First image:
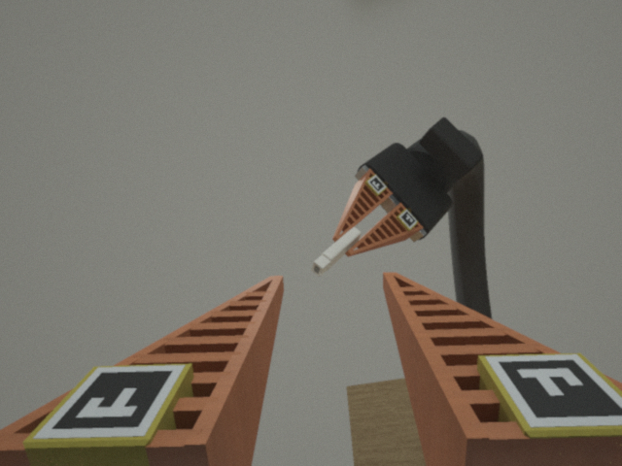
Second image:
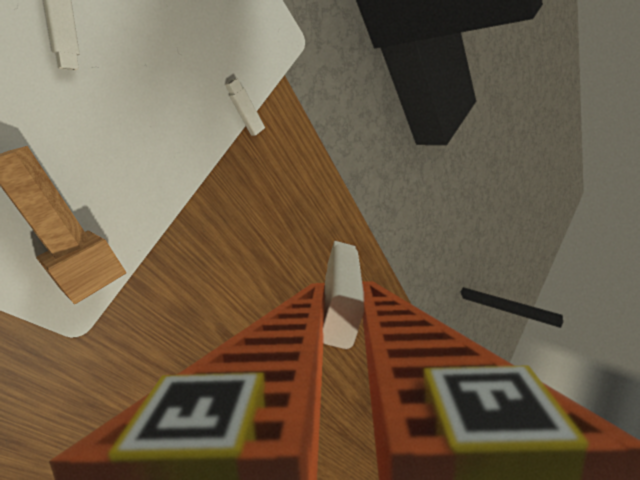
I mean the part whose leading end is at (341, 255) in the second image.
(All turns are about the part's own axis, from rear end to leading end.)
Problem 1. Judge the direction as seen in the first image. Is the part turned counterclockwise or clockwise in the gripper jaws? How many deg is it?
counterclockwise, 18°
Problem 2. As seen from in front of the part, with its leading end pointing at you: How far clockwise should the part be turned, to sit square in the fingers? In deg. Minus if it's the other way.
18
